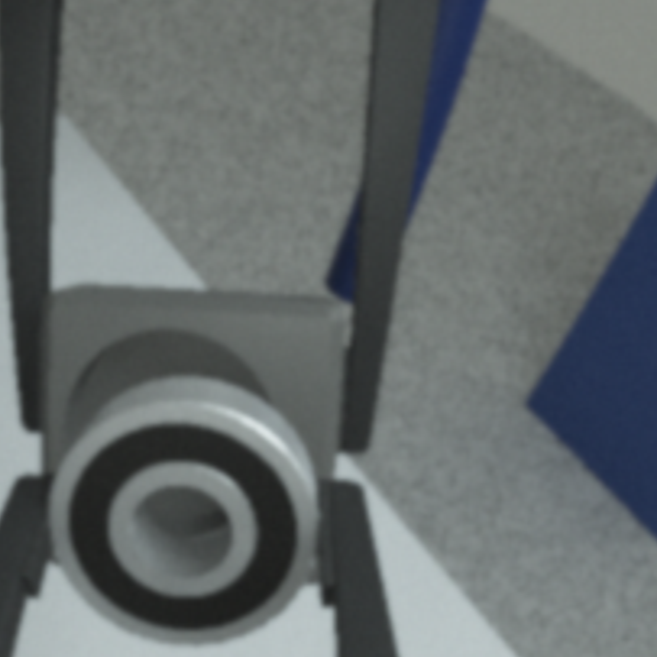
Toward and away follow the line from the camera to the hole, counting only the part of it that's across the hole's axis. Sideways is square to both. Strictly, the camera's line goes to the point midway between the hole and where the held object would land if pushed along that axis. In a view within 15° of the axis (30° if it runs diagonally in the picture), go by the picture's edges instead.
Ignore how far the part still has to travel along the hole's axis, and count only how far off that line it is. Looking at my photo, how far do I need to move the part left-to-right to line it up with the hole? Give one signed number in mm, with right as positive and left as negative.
-6.7 mm
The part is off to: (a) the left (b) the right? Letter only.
b
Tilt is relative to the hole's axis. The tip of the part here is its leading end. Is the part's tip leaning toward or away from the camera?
It's leaning toward the camera.
